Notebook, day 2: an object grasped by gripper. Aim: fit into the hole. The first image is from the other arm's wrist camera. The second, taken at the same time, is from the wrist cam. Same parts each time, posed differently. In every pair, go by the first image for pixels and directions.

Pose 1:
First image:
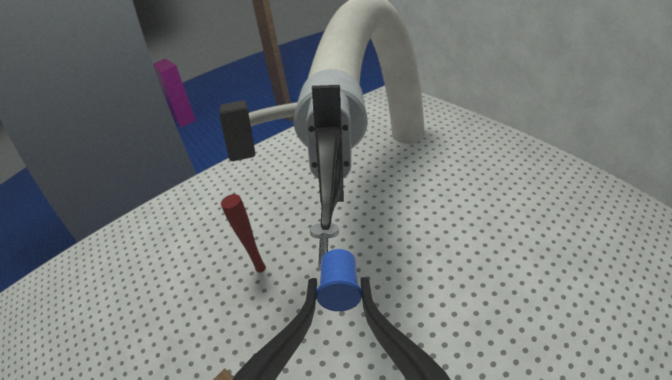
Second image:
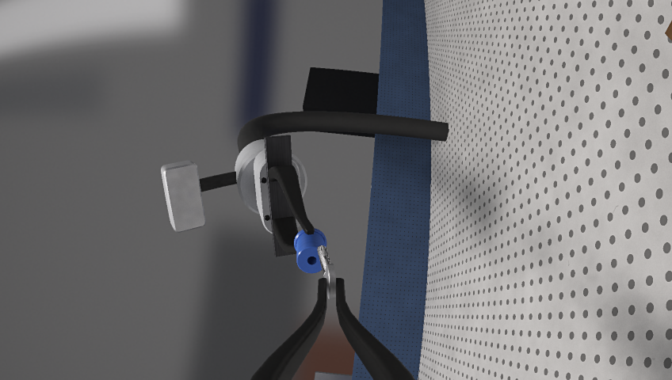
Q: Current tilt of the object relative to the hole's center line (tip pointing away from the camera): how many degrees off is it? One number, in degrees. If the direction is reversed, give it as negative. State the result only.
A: -3
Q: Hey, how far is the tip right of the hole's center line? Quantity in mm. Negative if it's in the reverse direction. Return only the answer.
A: -7.6
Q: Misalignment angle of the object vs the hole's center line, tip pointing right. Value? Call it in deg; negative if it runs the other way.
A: 0
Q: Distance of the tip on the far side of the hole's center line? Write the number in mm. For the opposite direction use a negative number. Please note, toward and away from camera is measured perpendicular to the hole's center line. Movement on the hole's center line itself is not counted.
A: 5.8
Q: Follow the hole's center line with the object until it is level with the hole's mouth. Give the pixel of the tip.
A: [322, 270]

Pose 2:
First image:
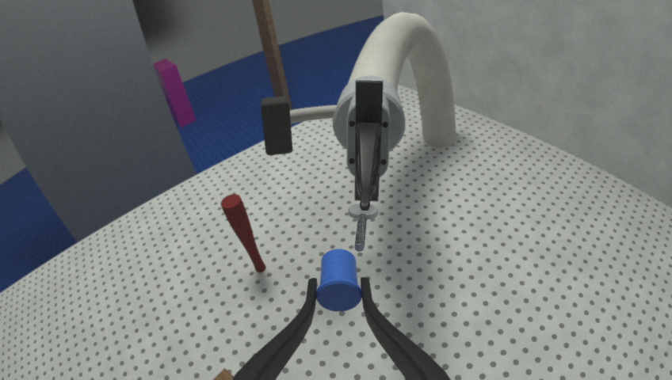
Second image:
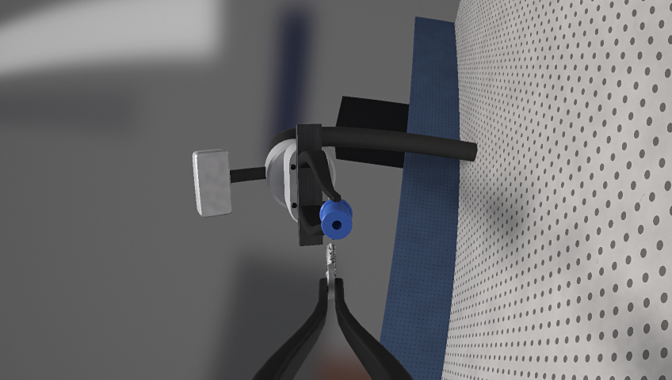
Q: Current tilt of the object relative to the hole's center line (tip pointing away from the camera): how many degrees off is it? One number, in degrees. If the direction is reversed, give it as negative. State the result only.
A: -1
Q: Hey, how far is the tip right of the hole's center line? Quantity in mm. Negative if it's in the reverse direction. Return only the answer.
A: 10.5
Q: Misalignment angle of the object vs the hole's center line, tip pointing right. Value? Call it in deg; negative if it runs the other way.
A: -7
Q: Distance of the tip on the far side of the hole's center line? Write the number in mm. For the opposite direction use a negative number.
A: -3.1
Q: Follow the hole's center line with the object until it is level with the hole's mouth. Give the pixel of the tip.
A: [360, 255]

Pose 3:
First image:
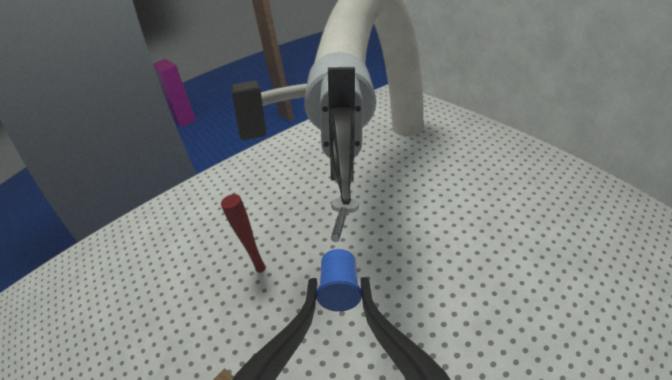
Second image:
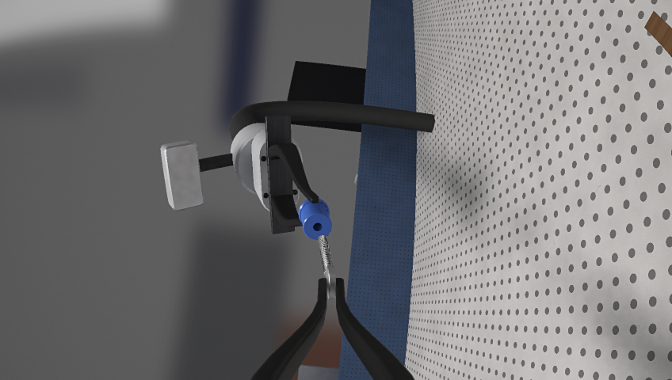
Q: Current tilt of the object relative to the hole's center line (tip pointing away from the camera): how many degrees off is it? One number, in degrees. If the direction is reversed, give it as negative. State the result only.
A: 1
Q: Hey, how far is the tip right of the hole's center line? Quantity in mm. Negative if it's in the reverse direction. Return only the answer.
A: -1.6
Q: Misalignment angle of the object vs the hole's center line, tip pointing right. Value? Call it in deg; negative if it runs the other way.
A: -11
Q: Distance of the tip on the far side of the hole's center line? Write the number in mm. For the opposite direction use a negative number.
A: 0.5
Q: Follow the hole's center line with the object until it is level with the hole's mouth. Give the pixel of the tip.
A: [335, 262]

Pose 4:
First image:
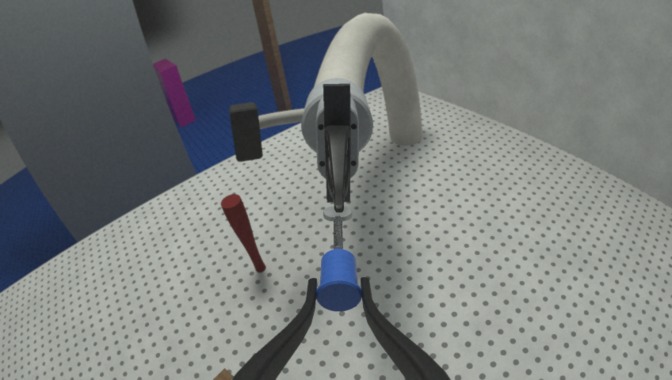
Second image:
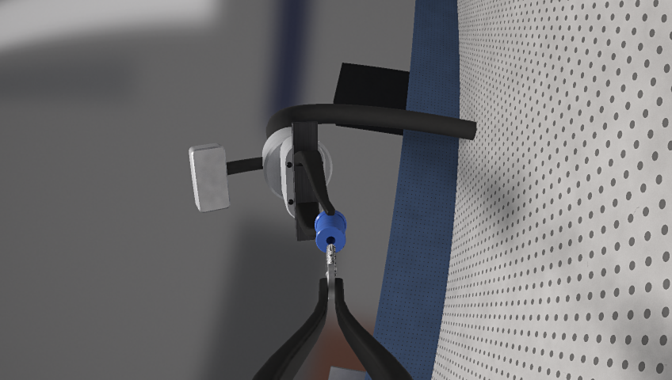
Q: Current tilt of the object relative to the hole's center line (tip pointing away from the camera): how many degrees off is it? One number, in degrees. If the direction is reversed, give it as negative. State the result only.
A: 0
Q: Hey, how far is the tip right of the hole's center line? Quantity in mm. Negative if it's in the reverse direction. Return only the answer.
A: 0.0
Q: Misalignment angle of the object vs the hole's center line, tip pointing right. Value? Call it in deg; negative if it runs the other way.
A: 0
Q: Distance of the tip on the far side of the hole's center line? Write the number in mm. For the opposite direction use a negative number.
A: 0.0
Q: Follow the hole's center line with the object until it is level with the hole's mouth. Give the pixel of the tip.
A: [338, 261]
